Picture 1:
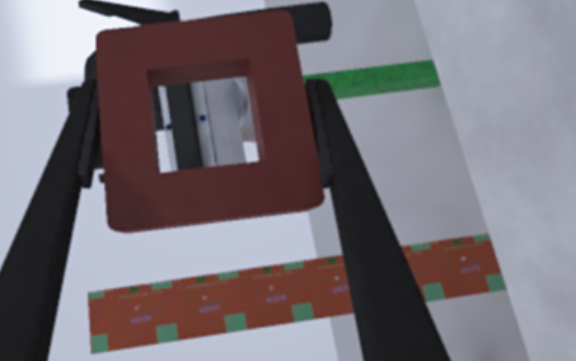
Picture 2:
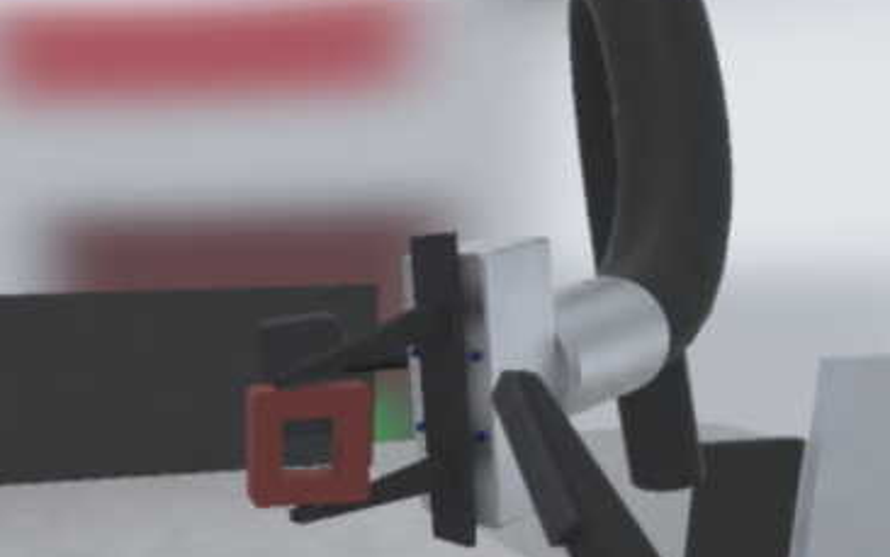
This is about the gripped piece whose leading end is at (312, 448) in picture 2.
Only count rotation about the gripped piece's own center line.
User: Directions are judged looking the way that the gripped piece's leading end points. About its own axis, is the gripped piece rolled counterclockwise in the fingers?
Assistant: Yes
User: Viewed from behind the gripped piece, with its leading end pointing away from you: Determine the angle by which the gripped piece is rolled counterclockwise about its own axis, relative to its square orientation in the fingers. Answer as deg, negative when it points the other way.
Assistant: 7
